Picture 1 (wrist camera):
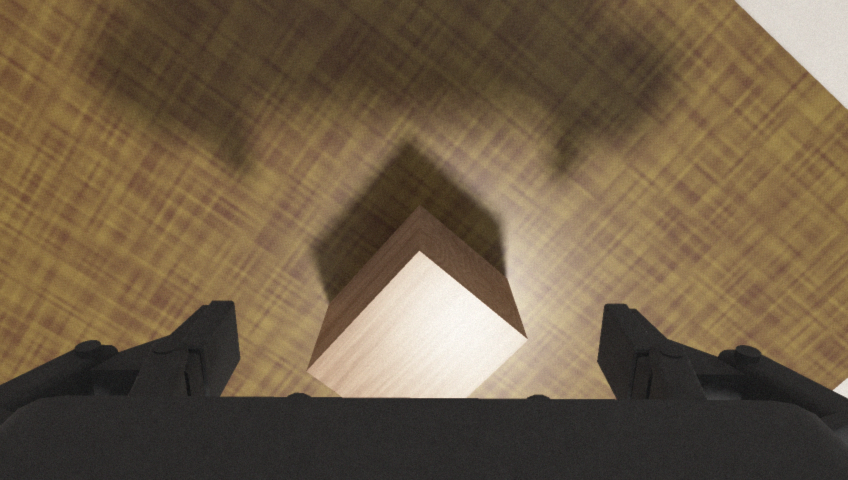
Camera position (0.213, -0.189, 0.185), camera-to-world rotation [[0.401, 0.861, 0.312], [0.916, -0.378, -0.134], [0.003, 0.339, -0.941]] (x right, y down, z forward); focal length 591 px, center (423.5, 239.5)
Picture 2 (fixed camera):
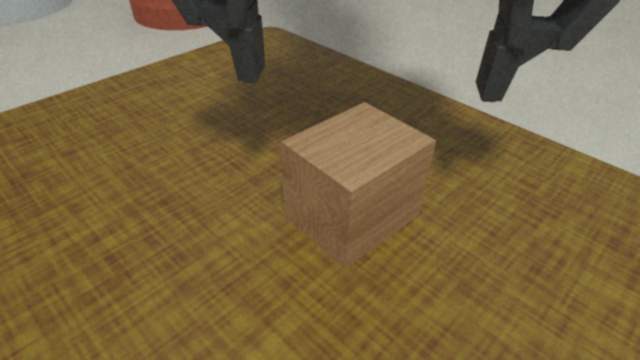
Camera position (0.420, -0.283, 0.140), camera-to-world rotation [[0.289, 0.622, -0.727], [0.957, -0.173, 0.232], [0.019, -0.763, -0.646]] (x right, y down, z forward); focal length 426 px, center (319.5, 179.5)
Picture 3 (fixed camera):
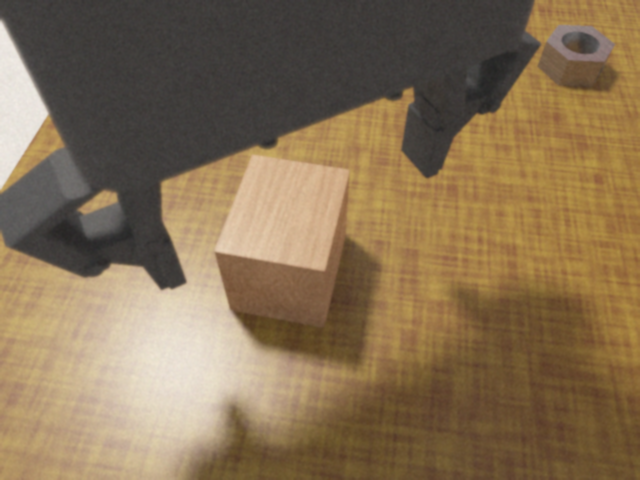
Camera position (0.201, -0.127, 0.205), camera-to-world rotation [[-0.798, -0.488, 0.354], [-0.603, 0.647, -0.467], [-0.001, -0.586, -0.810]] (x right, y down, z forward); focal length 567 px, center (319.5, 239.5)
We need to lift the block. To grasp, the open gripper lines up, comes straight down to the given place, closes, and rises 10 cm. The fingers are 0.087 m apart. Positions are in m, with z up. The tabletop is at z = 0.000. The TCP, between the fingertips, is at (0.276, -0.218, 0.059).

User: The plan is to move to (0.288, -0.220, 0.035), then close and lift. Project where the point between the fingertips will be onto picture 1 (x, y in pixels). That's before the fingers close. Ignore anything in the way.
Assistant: (429, 325)

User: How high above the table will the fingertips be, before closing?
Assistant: 0.035 m

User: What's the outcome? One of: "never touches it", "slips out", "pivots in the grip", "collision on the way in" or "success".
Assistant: success

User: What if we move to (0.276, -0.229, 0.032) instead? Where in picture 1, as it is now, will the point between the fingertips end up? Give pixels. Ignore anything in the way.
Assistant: (384, 298)

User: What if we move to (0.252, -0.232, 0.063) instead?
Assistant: (319, 273)
